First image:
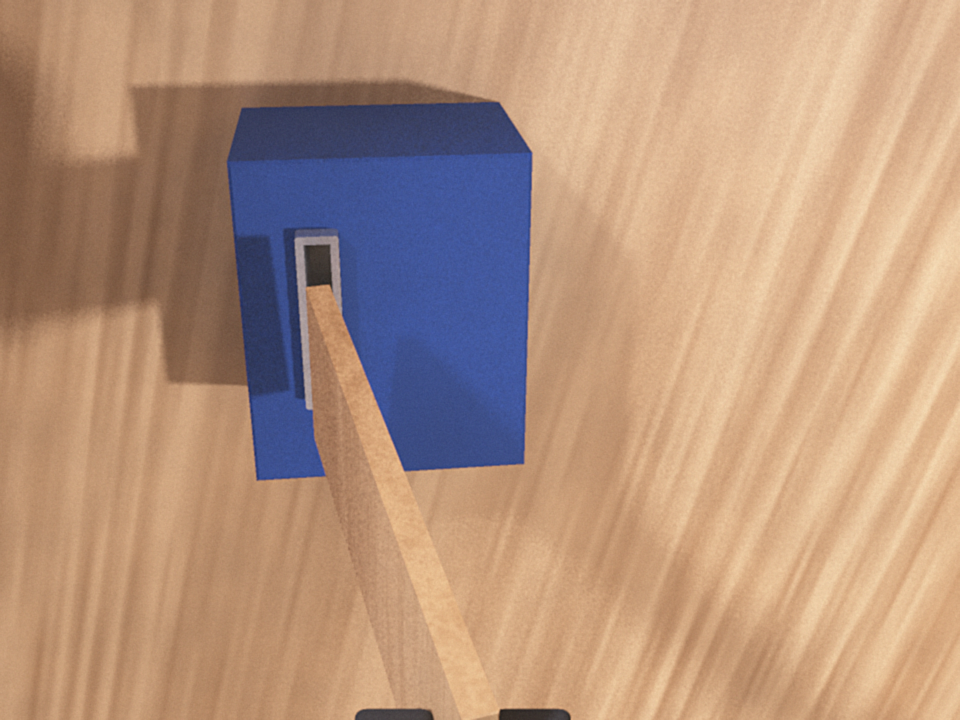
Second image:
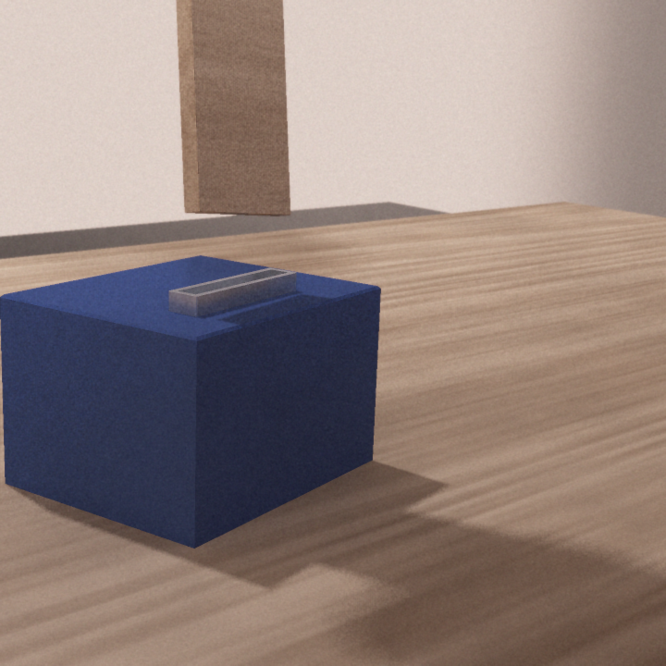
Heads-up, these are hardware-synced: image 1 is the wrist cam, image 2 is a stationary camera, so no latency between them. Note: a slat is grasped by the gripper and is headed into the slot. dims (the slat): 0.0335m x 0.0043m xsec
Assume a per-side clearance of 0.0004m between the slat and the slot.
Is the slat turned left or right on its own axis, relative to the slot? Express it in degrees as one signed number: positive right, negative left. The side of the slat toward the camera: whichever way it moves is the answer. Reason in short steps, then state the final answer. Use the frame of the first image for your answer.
Across its tip, its midline runs from (309, 365) to (332, 362)
Matched to the slot, that would run from (309, 365) to (332, 362)
So it's rolled about 0°
Answer: 0
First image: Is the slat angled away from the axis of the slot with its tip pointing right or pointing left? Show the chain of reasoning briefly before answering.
Tip at (321, 363)
50 mm back along its center line: (380, 535)
If it were straight, that would be at (321, 509)
The difference has a component of 59.4 px right
At about 6.7 px/mm, that's 59.4 / 6.7 = 8.9 mm
Its rear end leans asin(8.9 / 50) = 10° that way, so its tip points left
Answer: left
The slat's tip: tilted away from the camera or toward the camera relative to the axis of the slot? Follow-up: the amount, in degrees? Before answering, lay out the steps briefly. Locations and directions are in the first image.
Tip at (321, 363)
50 mm back along its center line: (380, 535)
If it were straight, that would be at (321, 509)
The difference has a component of 32.2 px away from the camera
At about 5.61 px/mm, that's 32.2 / 5.61 = 5.7 mm
Its rear end leans asin(5.7 / 50) = 7° that way, so its tip points toward the camera
Answer: toward, 7 degrees
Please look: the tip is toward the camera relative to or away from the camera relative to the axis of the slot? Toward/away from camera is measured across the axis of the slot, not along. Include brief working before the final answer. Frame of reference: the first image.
The first image: tip at (321, 363), slot at (321, 325)
The second image: tip at (240, 214), slot at (235, 281)
Let g be the gap along the axis, d the offset away from the first image's camera, and s the offset to the right in the first image
s ≈ -0.1 mm
In the first image it looks 7.1 mm out along the axis: 0.4 g + 0.92 d = 7.1
In the second image it looks 15.3 mm out along the axis: 0.98 g + 0.15 d + 0.13 s = 15.3
Solving: g = 15.5 mm, d = 1.0 mm
Answer: away
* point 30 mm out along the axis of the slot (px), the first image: (321, 393)
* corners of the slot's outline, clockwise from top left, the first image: (303, 245), (330, 244), (338, 401), (313, 402)
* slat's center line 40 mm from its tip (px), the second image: (233, 37)
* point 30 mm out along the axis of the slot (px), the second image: (238, 150)
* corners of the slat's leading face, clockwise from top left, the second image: (184, 213), (199, 211), (290, 215), (276, 216)
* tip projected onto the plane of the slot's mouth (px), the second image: (238, 280)
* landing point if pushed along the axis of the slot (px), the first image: (321, 330)
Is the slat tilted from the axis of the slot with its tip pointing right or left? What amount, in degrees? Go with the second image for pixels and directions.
right, 3 degrees
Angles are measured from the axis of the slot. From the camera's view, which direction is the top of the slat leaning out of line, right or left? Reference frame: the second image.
Left
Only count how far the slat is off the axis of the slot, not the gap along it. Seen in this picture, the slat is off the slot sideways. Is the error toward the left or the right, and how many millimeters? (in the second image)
Toward the right, 0.7 mm
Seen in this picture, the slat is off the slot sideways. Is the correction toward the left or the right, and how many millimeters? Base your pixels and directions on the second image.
Toward the left, 0.7 mm
